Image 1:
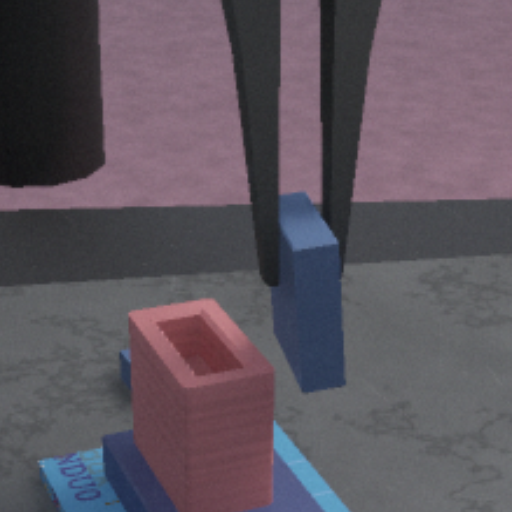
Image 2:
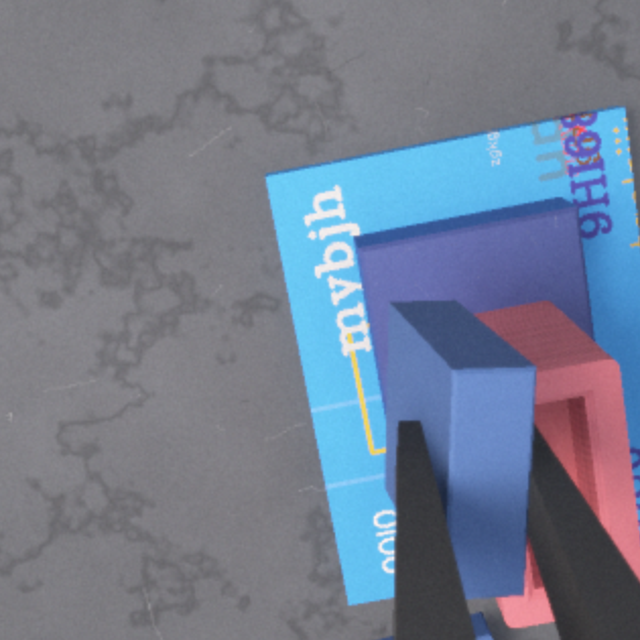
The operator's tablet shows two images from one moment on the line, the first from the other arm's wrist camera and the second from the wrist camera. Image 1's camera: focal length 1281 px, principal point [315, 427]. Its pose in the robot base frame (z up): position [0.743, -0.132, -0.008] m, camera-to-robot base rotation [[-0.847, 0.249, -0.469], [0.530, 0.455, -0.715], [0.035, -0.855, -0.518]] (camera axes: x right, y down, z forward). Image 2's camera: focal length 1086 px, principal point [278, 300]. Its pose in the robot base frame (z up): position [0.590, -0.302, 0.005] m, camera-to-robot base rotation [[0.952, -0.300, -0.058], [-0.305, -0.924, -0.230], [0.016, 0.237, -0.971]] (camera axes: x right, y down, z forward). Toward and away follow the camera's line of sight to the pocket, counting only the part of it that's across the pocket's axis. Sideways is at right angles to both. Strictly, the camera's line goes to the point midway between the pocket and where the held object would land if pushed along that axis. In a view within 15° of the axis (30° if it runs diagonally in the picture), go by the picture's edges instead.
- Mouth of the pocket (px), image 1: [199, 340]
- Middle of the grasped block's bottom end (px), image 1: [308, 359]
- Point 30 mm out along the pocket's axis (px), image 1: [197, 227]
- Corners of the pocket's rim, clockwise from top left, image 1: [154, 317], [199, 310], [246, 364], [198, 373]
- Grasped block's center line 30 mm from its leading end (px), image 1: [301, 245]
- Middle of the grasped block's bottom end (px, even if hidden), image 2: [419, 394]
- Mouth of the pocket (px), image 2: [560, 497]
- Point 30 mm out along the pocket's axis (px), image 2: [621, 590]
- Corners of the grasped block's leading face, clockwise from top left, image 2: [391, 304], [451, 302], [445, 481], [387, 483]
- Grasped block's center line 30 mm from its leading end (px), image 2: [474, 466]
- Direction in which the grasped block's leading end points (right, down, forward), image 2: [-0.11, -0.22, 0.97]
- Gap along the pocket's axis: 1.8 mm
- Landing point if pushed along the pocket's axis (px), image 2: [417, 390]
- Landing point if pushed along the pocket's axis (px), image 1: [308, 366]

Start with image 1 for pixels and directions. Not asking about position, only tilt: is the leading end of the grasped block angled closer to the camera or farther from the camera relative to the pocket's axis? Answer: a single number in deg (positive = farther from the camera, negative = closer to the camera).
2

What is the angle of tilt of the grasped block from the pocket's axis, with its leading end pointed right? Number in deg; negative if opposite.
5

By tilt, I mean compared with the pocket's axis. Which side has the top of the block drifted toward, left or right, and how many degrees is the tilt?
Left, 5°

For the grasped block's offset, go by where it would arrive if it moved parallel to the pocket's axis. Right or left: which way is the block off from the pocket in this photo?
It's off to the right.

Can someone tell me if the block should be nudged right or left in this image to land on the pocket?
It should be nudged left.

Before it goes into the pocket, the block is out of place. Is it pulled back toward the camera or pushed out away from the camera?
Pulled back

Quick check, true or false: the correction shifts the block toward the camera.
False

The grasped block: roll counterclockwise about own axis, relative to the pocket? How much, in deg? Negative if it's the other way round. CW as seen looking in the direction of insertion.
-11

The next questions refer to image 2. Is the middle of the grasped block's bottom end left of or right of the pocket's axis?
Left

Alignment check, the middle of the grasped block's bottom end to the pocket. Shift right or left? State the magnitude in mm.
Right, 11.4 mm
